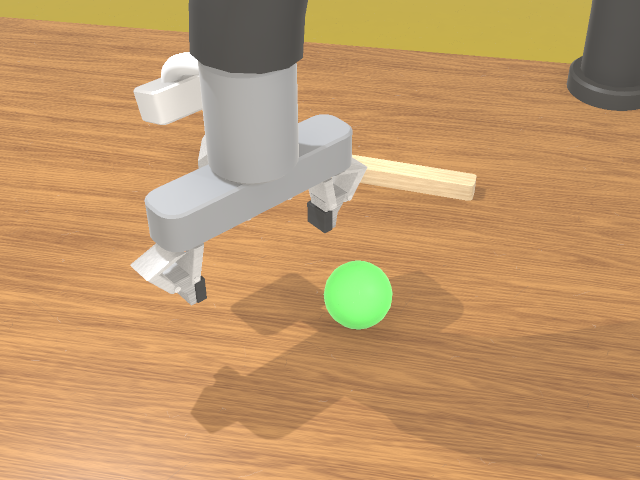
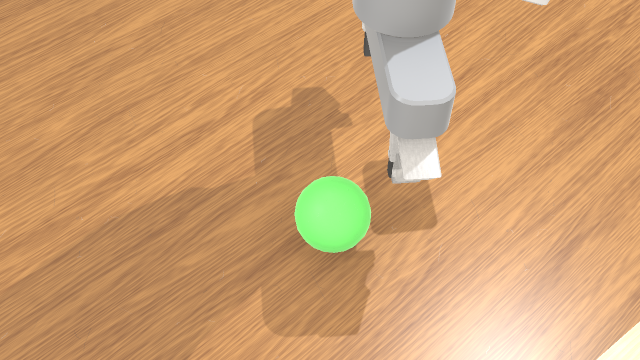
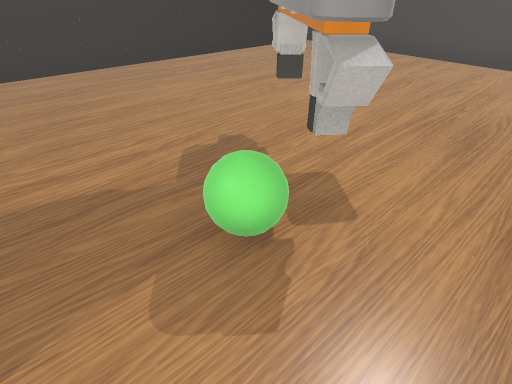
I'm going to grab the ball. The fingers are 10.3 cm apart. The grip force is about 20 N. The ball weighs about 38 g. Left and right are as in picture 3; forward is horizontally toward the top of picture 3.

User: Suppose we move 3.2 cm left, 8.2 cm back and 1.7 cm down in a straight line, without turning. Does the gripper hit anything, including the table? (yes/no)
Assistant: no
